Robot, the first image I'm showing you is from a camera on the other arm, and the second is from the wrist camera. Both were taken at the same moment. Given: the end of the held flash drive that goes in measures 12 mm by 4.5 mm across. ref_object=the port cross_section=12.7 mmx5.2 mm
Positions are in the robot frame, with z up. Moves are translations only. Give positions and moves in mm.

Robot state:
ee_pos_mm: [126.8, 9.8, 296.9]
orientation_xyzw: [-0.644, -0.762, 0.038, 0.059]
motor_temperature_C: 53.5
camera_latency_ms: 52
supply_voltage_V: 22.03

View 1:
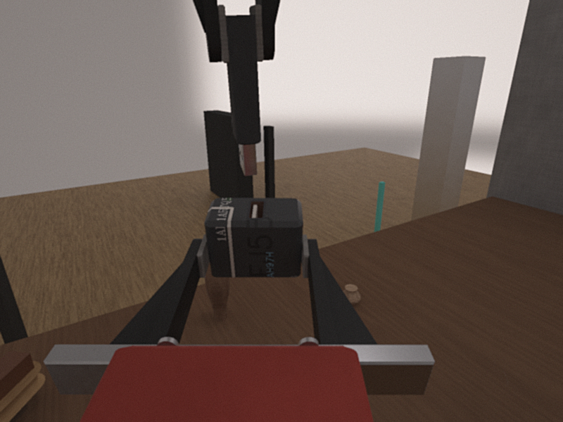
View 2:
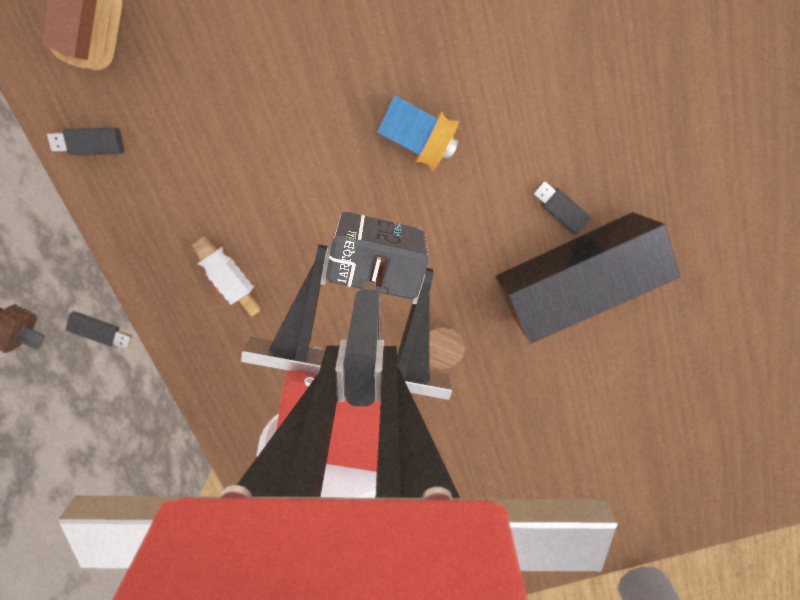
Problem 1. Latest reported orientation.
[-0.644, -0.762, 0.038, 0.059]

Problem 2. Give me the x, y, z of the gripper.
[126.8, 9.8, 296.9]
